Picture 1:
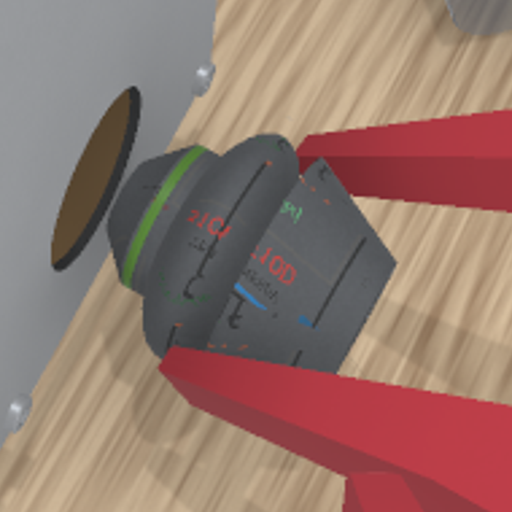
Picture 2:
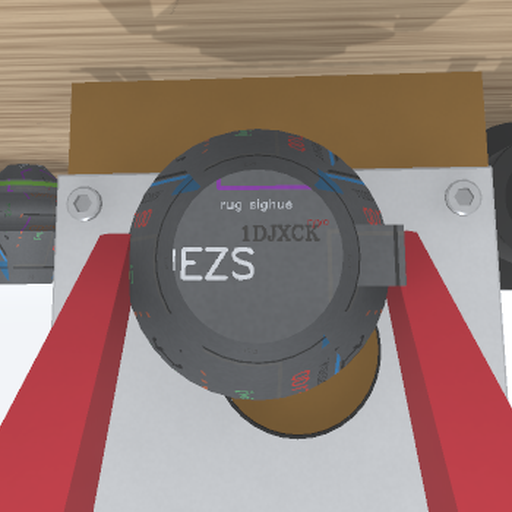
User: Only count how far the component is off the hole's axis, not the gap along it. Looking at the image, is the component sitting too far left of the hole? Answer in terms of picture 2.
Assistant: Yes
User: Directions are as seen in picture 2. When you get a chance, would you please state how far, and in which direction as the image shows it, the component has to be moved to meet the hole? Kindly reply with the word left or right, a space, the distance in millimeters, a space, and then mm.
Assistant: right 6.3 mm
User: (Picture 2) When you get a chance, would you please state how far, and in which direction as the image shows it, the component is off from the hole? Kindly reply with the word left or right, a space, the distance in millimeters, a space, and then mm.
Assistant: left 6.3 mm
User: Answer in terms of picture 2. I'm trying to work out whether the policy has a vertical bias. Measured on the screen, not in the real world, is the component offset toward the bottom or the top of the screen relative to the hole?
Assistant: Top
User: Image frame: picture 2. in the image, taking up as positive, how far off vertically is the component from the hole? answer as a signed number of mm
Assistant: +14.1 mm
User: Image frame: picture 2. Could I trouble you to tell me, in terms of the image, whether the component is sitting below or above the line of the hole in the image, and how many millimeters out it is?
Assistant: Above, 14.1 mm
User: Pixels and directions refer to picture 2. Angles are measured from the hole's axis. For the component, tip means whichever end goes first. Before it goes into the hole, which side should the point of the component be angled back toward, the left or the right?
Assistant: It should be angled back toward the right.
